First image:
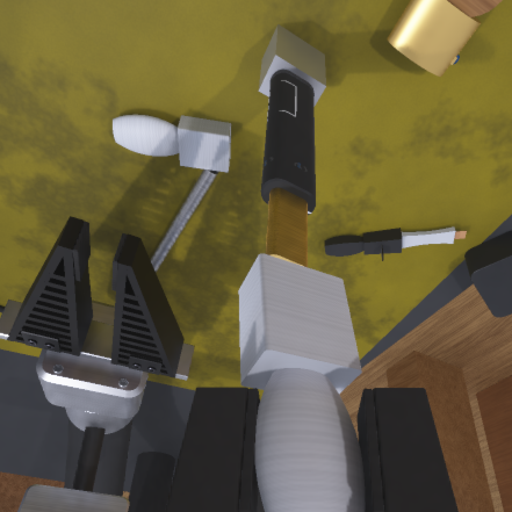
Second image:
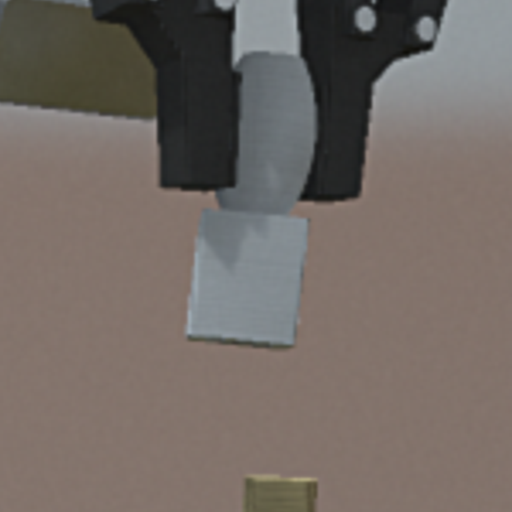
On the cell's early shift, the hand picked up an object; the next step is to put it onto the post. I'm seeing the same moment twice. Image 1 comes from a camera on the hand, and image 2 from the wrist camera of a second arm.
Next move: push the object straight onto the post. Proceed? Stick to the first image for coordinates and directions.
No. Swing the object's rear end 6 degrees to the left, pivoting on its leading end. Roll it 2 degrees clockwise, as seen from its rear end. Shift the object 1.2 mm to the left and 18.9 mm away from the viewer. Then slide it straight on.
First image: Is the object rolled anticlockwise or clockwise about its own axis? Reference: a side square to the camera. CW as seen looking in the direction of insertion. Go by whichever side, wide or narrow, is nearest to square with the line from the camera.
Clockwise
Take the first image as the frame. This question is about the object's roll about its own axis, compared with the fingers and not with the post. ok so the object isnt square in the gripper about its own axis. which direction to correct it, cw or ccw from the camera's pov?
ccw
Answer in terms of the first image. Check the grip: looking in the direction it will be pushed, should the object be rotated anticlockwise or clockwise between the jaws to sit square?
It should be rotated anticlockwise between the jaws.
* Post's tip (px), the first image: (286, 266)
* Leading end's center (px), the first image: (291, 285)
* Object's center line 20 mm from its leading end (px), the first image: (299, 359)
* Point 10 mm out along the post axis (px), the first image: (285, 292)
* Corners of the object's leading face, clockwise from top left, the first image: (259, 251), (344, 278), (317, 313), (237, 291)
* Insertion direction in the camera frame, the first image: [0.01, -0.83, 0.55]
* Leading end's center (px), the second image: (238, 343)
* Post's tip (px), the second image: (280, 478)
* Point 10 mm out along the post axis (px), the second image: (283, 423)
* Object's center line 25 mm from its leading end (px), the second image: (253, 216)
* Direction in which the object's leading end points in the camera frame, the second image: [-0.11, 0.99, 0.02]
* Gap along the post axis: 24.5 mm
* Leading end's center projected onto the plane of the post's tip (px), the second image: (232, 467)
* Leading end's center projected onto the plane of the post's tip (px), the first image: (292, 212)
